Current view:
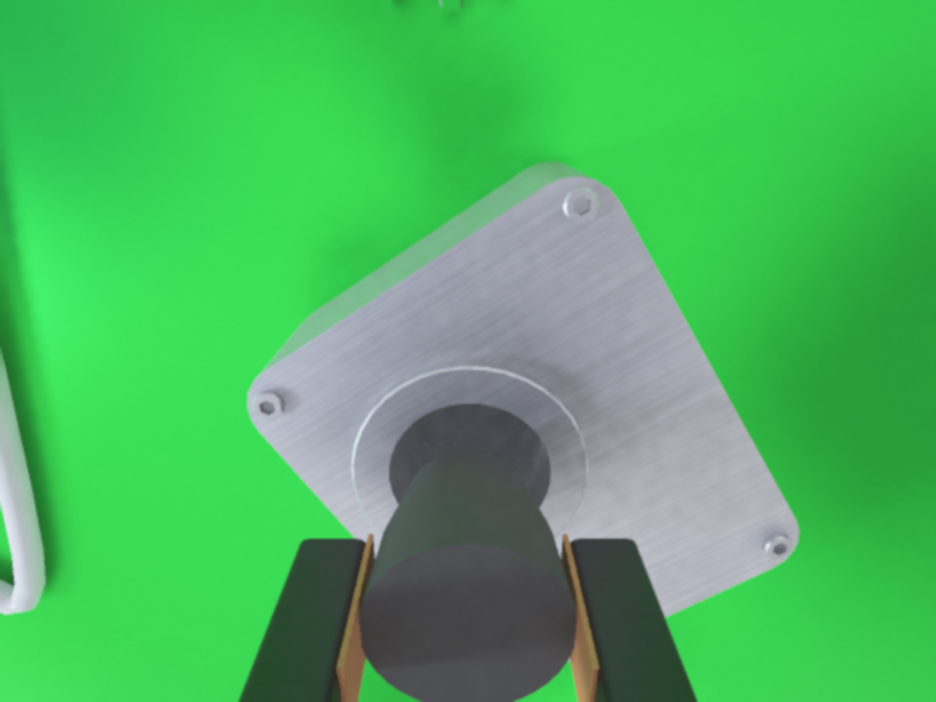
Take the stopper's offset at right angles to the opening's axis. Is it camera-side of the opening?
No.
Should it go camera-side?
Yes.
